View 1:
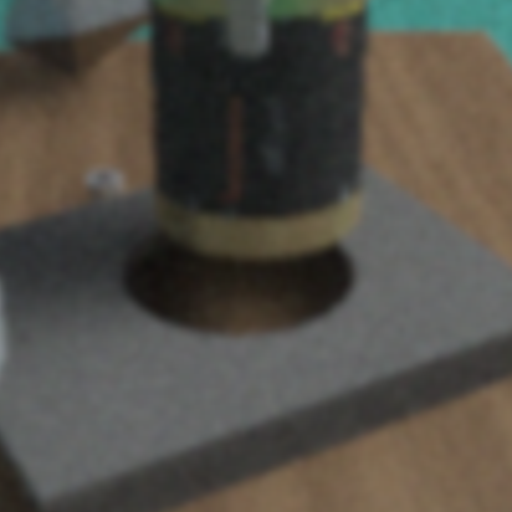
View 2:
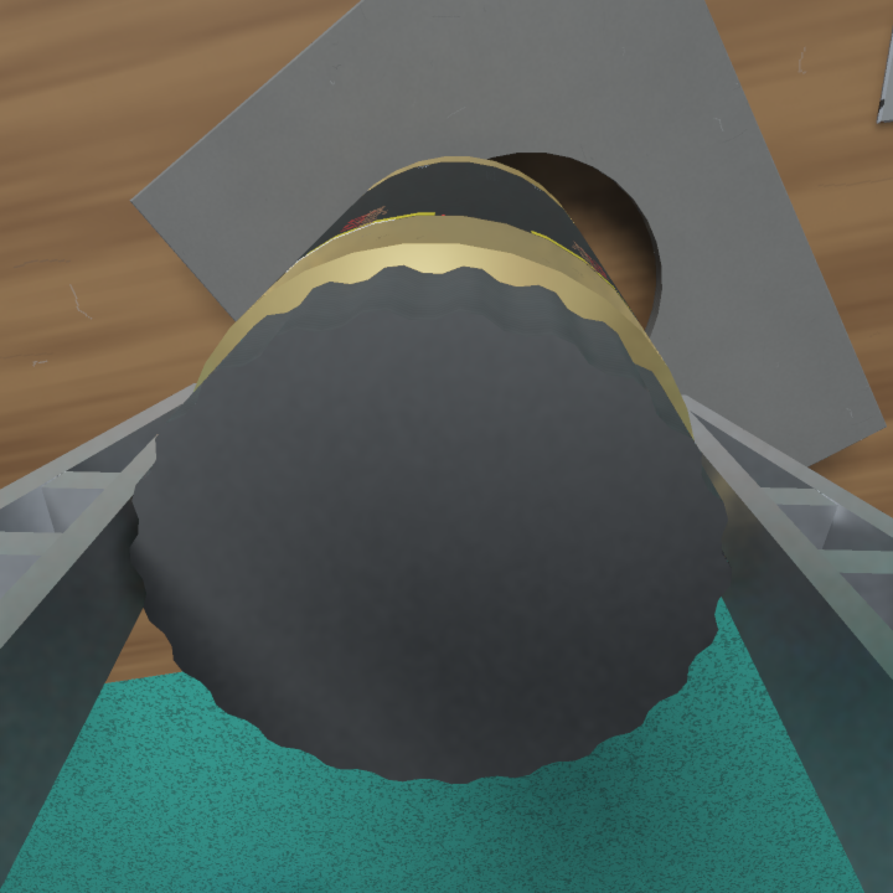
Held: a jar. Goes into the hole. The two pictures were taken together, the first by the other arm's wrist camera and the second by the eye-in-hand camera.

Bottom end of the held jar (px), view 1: (257,215)
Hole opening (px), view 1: (238,270)
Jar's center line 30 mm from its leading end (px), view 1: (257,103)
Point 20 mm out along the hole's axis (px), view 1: (238,197)
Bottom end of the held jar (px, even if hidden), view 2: (456,296)
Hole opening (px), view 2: (522,301)
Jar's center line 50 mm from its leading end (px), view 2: (444,408)
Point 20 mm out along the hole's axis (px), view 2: (534,334)
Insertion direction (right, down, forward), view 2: [0.00, -0.47, 0.88]
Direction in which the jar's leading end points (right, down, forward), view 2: [0.05, -0.48, 0.88]
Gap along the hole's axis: 7.6 mm
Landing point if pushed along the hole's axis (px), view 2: (455,286)
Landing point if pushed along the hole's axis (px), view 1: (257,242)
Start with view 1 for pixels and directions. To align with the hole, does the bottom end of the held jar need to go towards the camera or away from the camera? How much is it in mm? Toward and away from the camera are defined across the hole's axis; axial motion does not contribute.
Towards, 13.4 mm
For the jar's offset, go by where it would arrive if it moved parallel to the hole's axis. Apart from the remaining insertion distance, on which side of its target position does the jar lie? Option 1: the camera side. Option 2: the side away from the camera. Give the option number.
2
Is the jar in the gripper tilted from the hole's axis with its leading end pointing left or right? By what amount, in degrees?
Left, 0.1°
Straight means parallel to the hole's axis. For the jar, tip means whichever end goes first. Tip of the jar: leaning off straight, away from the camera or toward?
Toward
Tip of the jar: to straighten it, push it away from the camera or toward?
Away
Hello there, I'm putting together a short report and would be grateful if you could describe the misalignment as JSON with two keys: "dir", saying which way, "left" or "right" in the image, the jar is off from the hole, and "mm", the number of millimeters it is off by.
{"dir": "right", "mm": 4.7}
